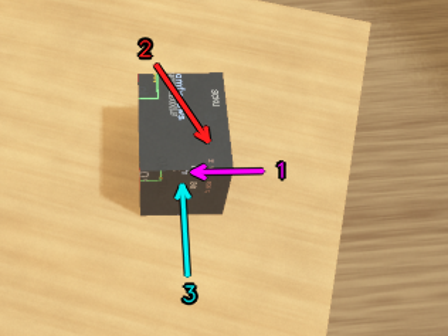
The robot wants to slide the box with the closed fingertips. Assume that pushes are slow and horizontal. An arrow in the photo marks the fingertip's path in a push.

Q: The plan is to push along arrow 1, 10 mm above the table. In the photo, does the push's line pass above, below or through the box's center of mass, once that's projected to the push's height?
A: Below it

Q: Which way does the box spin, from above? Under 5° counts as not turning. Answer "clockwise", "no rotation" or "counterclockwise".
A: clockwise
